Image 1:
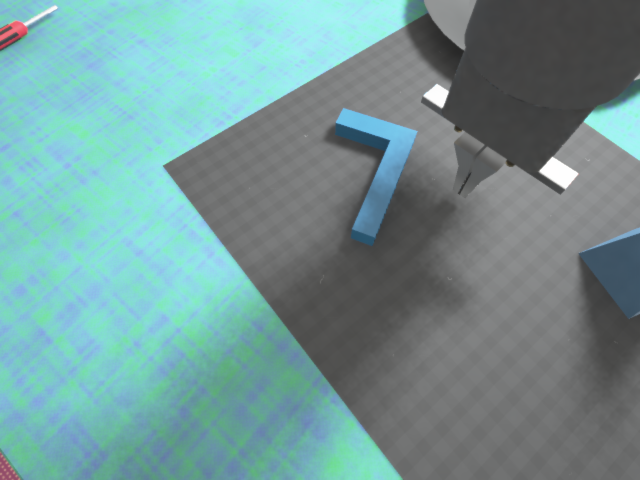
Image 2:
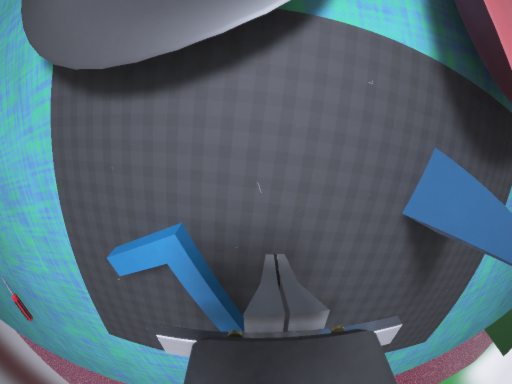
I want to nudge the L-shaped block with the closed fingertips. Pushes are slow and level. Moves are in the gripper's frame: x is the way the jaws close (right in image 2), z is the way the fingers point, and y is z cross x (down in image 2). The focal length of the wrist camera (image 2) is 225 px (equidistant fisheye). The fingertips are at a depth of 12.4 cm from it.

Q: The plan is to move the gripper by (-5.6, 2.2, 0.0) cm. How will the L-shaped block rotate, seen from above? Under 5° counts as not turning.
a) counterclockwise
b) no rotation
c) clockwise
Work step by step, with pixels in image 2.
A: The push goes from (274, 257) to (184, 281).
In image 2, it goes mostly left.
The center of mass is at (184, 280).
The push's line passes through the center of mass.
Pushing left, through the center of mass, slides it with almost no turn.
Answer: b

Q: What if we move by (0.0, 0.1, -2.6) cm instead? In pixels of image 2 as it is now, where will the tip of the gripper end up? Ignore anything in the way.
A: (278, 290)
